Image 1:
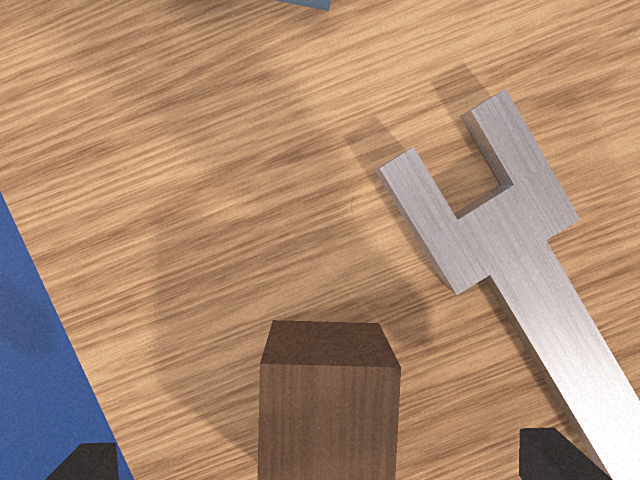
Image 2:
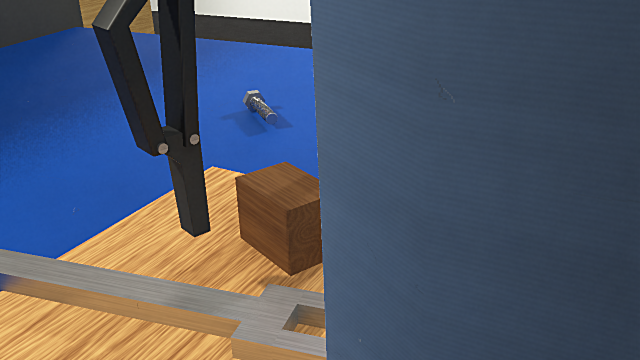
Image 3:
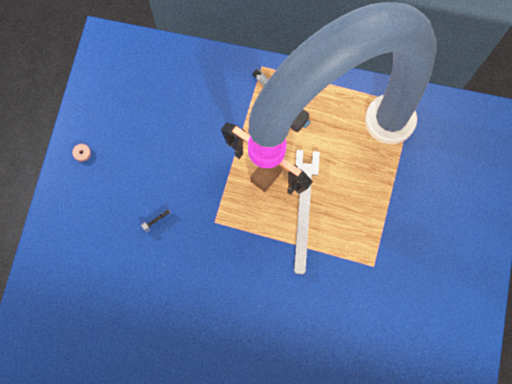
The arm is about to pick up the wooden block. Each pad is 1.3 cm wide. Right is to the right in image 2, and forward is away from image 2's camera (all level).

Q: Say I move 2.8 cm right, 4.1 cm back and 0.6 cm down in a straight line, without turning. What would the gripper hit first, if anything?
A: Nothing
